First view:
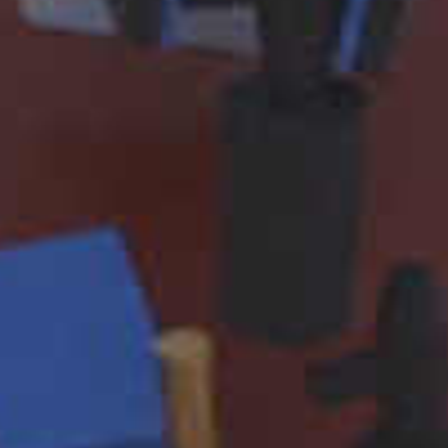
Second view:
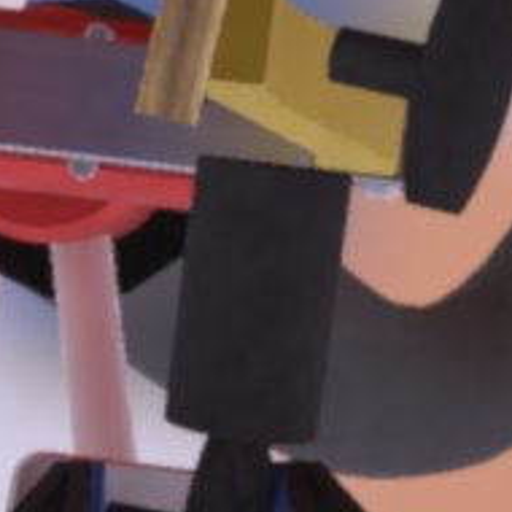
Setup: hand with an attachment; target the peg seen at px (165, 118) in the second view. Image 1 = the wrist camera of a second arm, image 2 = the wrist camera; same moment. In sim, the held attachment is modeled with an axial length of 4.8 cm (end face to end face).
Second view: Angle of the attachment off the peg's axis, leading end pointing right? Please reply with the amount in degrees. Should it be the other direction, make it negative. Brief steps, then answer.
Leading end at (275, 163)
30 mm back along its center line: (232, 483)
If it were straight, that would be at (198, 476)
The difference has a component of 34.6 px right
At about 10.7 px/mm, that's 34.6 / 10.7 = 3.2 mm
Its back end leans asin(3.2 / 30) = 6° that way, so its leading end points left
So: -6
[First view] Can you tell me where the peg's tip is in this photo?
(182, 344)
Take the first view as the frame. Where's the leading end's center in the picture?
(283, 315)
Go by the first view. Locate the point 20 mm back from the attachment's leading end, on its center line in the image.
(293, 136)
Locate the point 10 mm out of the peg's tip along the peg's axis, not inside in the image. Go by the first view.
(173, 259)
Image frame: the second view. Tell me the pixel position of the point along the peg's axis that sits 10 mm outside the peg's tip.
(140, 224)
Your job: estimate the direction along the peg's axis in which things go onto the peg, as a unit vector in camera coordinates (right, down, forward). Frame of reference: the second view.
[0.23, -0.97, -0.11]
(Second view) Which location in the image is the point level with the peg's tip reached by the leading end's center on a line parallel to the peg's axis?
(279, 146)
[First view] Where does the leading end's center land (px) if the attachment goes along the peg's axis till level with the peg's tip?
(284, 329)
